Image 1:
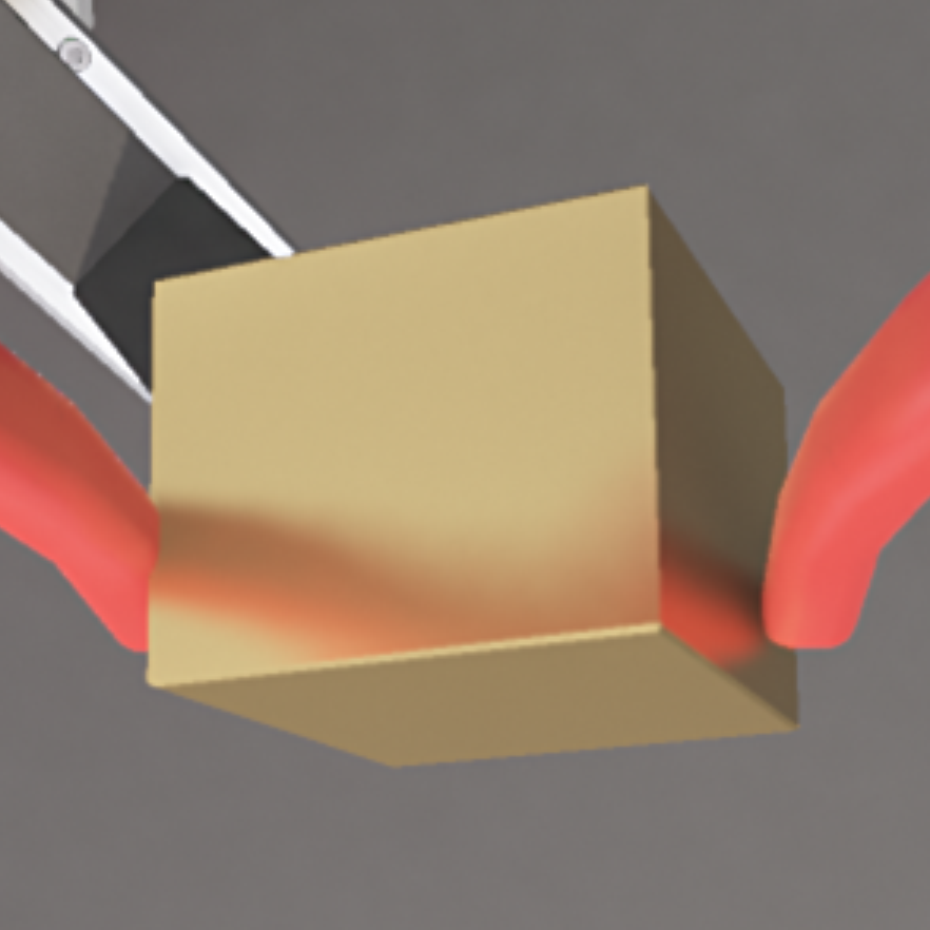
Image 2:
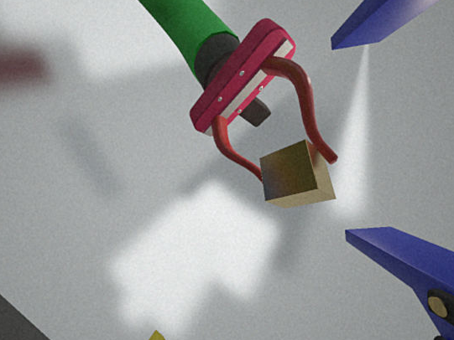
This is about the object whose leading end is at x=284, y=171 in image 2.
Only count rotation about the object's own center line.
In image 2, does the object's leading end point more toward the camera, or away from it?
Toward

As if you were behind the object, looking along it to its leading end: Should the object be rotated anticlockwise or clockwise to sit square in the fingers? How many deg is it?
Clockwise, 18°

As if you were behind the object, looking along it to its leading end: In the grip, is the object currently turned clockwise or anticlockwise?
Anticlockwise

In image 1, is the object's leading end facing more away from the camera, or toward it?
Away

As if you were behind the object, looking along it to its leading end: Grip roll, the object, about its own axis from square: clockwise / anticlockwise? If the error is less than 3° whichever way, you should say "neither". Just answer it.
Anticlockwise
